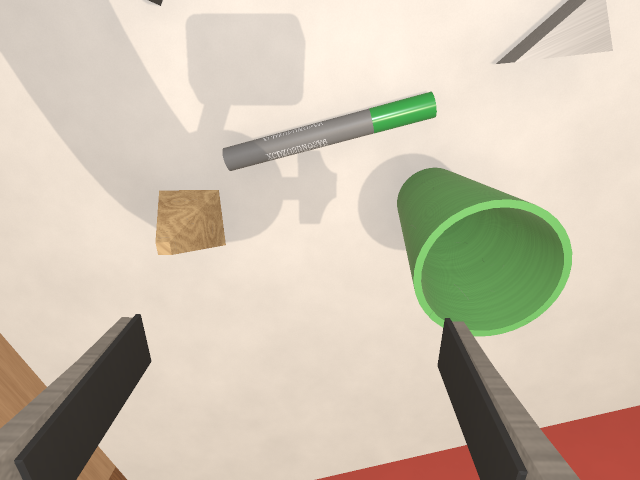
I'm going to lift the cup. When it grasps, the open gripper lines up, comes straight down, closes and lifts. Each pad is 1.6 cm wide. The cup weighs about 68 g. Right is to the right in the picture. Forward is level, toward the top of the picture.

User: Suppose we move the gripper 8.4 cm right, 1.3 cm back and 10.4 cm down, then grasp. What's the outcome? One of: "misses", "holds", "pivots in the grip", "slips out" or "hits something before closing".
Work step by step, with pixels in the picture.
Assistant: Open fingertips: (389, 239) and (540, 240)
Their height above the table: 7.3 cm
Way in: clear.
The fingers overlap it by 3.7 cm from their tips.
Width at the pads: 6.9 cm
Once gripped, the pads press on it head-on.
Weight: about 68 g
Center of mass: (453, 228), 0.1 cm horizontally from the middle of where it's gripped
The pads can hold that.
Answer: holds

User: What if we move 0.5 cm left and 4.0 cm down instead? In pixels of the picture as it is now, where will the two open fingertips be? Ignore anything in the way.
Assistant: (180, 270) and (396, 272)

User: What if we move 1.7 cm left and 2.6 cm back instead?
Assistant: (106, 404) and (372, 409)
